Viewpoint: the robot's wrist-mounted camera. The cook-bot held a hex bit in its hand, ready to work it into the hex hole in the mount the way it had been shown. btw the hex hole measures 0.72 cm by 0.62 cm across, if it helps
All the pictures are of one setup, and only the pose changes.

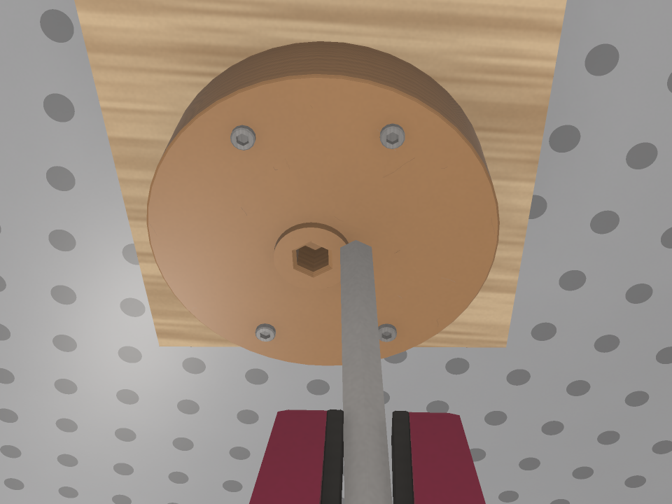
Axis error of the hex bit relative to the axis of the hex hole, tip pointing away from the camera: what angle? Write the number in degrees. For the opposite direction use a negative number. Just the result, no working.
-1
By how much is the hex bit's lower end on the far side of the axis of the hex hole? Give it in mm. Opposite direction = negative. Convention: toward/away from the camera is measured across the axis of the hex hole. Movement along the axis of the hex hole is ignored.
-4.0

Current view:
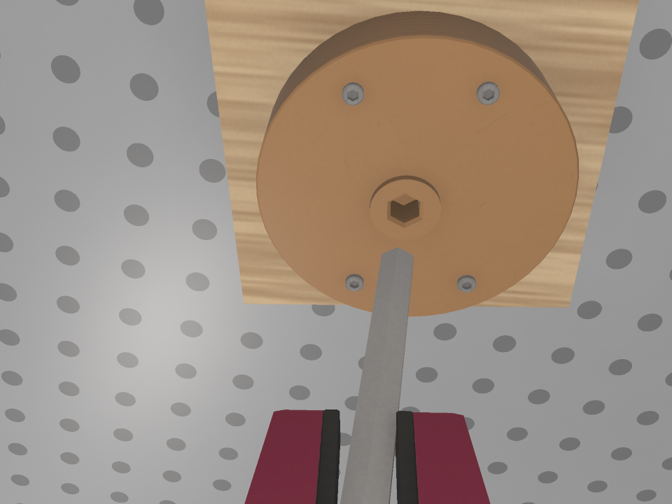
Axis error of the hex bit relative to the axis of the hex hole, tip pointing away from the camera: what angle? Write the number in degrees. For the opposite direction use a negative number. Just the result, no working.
1
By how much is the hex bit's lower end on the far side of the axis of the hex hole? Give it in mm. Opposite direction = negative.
-1.4

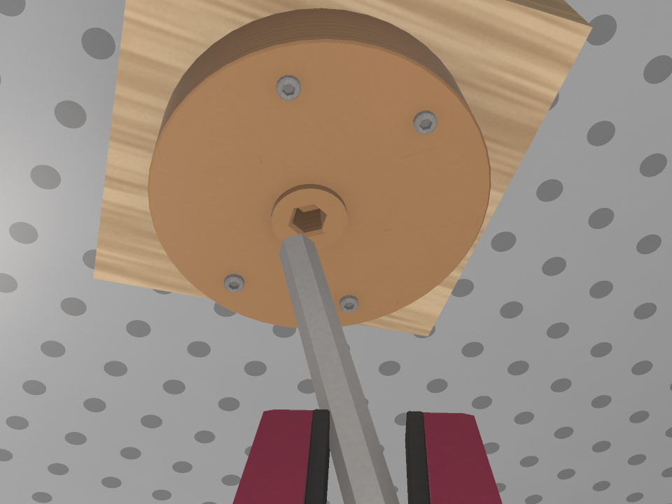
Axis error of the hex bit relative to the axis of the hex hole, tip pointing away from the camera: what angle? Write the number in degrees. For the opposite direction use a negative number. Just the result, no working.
-3
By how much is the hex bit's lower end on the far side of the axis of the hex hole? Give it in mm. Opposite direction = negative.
-2.0

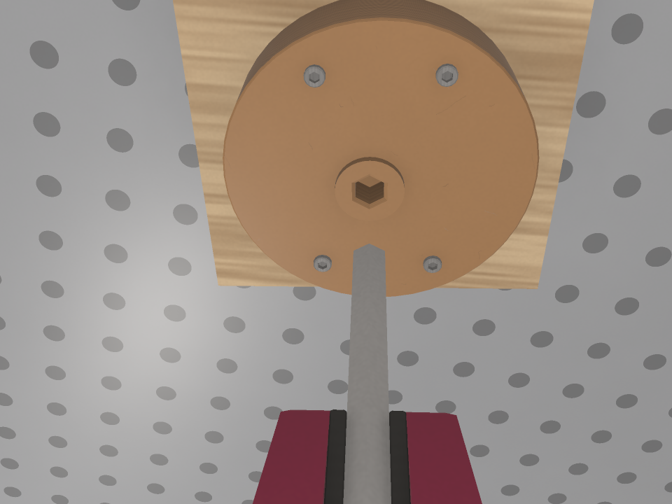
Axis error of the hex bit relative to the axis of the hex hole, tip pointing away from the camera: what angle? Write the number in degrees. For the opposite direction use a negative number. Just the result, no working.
0
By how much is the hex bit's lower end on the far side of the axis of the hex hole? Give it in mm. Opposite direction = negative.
0.0

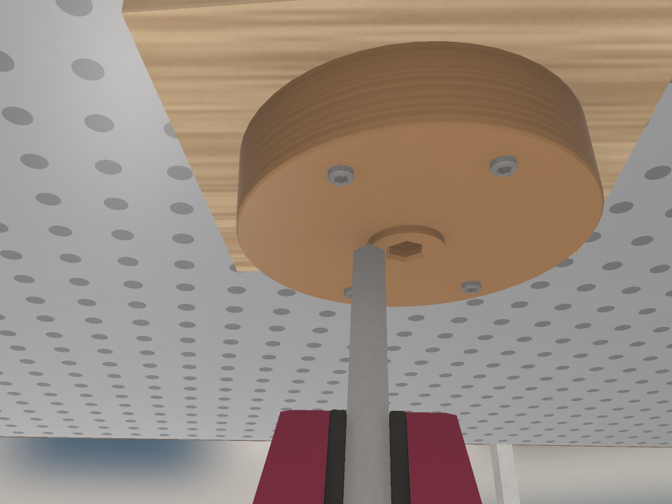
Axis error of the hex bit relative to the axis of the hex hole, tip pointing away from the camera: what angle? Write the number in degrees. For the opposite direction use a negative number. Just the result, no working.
27
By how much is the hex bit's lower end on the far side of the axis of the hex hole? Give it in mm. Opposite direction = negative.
-2.9

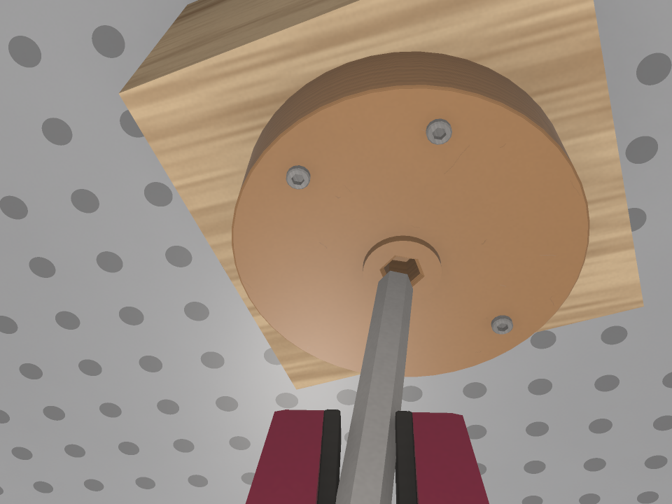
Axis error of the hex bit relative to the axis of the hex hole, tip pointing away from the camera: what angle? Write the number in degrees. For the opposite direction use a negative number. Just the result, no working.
9
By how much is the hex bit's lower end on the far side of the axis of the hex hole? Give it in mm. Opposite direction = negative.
1.4

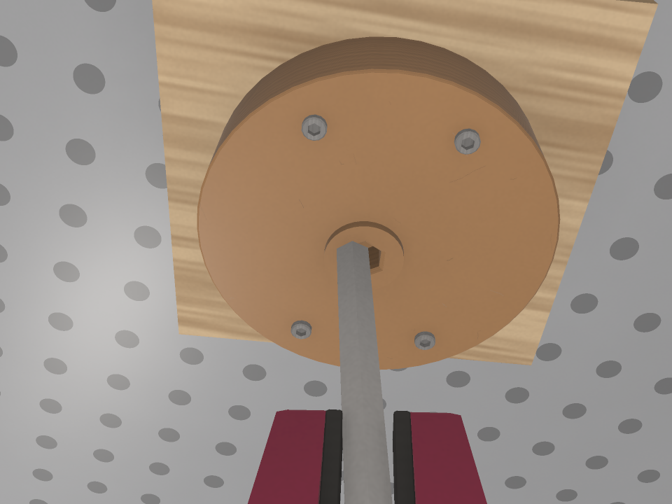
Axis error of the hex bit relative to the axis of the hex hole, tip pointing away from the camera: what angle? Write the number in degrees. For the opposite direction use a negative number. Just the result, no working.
-1
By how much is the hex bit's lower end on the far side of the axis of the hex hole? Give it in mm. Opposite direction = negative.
-1.4

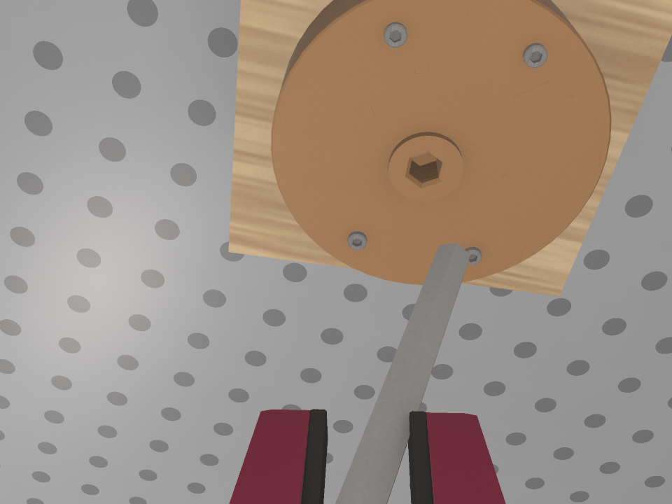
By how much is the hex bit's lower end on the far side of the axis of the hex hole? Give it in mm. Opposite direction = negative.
7.0
